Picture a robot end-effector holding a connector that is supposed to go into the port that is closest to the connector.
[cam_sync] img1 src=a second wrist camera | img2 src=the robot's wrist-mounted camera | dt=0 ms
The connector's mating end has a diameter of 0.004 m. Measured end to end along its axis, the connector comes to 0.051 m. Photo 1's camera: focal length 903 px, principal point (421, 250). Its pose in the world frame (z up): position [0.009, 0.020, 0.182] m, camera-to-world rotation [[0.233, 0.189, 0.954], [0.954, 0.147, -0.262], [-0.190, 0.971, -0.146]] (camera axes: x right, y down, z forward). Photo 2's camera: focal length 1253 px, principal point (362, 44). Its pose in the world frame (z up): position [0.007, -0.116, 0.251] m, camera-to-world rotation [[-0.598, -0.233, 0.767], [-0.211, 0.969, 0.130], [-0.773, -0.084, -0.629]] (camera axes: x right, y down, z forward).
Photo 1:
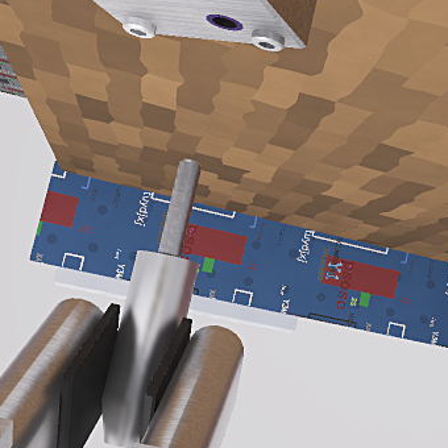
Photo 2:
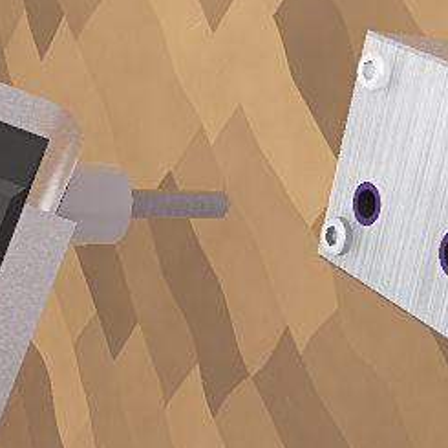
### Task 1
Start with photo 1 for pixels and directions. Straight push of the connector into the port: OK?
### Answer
Yes. It's lined up and straight, so slide it straight in.
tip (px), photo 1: (191, 161)
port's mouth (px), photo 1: (224, 22)
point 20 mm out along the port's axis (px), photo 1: (200, 124)
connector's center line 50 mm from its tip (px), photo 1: (126, 436)
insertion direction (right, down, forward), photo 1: [0.19, -0.97, 0.15]
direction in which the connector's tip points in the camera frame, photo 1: [0.19, -0.97, 0.14]
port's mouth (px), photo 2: (366, 203)
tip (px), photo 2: (224, 204)
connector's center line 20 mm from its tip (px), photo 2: (99, 203)
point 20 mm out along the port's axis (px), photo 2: (263, 203)
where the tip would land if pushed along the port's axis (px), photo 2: (367, 205)
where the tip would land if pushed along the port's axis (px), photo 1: (224, 21)
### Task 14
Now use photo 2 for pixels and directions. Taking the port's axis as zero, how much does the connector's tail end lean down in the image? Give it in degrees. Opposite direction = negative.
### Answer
0
